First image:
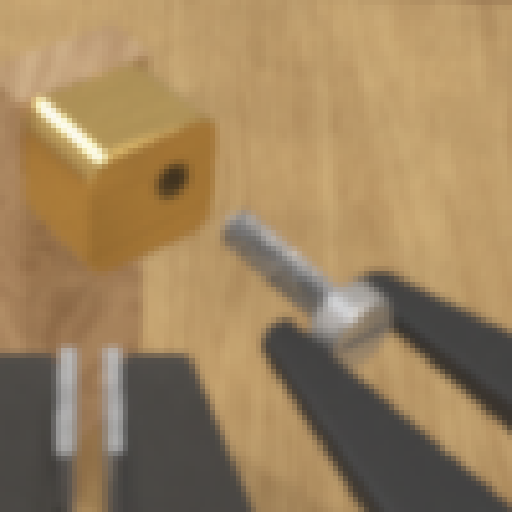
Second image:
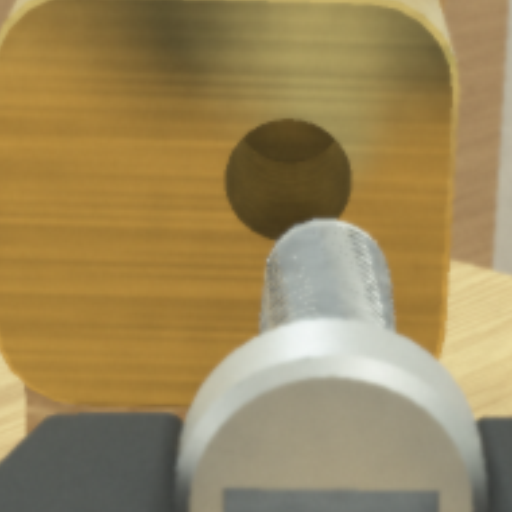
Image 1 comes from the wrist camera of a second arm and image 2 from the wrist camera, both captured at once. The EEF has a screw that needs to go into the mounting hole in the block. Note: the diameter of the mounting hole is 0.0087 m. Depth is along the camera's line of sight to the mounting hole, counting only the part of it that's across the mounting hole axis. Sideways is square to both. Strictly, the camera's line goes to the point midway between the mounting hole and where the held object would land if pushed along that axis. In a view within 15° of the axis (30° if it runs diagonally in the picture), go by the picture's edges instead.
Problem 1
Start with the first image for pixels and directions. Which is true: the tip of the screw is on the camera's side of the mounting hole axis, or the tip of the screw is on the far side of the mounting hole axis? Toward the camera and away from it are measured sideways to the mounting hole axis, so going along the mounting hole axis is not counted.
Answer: far side
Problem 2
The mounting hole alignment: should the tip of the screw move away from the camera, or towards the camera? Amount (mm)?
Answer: 2.6 mm towards
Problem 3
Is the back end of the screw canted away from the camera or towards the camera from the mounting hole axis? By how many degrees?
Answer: 0°
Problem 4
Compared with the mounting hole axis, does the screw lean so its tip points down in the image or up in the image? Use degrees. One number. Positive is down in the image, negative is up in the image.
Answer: 0
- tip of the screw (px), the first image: (236, 227)
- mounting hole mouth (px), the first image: (173, 180)
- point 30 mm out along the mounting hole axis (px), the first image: (271, 264)
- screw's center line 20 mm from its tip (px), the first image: (305, 286)
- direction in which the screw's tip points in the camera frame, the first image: [-0.56, -0.45, 0.70]
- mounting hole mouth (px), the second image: (288, 181)
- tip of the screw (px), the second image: (326, 277)
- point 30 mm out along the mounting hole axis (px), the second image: (286, 325)
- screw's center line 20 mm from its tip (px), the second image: (328, 393)
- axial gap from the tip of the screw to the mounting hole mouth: 16.8 mm
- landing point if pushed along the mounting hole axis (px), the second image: (323, 201)
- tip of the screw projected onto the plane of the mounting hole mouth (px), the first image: (182, 181)
